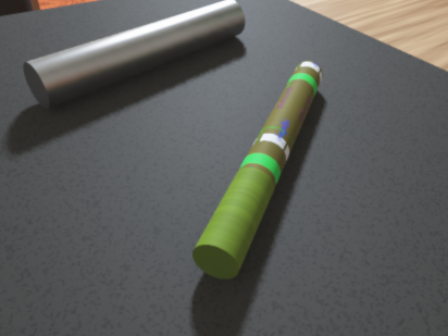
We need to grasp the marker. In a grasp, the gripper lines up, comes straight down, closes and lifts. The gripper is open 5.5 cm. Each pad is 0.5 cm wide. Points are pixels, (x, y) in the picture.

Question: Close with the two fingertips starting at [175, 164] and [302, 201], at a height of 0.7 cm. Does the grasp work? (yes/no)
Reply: yes
